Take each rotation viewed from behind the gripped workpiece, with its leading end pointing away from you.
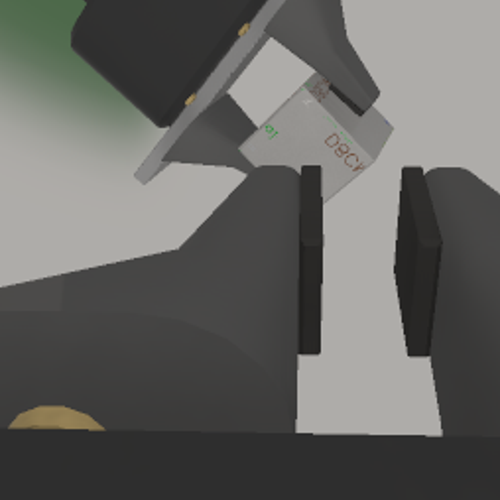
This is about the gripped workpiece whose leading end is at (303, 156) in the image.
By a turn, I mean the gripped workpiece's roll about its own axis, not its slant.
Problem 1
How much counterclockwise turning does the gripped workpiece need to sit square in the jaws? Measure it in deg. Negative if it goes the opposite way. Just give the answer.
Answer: -4.6
